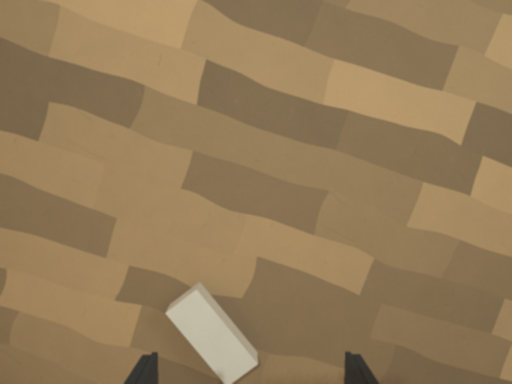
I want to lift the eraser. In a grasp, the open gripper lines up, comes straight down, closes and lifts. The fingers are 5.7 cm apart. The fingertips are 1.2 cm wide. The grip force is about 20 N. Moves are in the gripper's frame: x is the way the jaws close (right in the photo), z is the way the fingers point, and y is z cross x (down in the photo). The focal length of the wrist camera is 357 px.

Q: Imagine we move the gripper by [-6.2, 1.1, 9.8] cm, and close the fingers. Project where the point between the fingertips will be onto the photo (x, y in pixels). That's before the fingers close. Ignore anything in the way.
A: [144, 287]

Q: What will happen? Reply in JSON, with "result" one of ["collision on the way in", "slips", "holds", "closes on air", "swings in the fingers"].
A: {"result": "collision on the way in"}

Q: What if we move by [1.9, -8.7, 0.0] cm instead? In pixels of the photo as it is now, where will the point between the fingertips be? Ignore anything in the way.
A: [319, 78]

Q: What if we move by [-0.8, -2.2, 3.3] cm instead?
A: [231, 267]

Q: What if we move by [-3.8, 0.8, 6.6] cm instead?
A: [174, 305]
